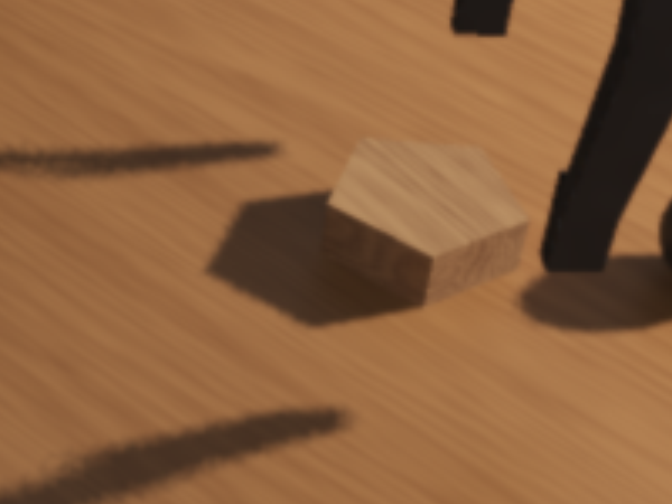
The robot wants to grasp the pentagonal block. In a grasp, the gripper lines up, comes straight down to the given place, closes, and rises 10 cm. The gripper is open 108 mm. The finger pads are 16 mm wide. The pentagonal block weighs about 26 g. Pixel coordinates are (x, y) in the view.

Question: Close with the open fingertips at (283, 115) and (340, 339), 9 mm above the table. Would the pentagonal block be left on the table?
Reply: Yes
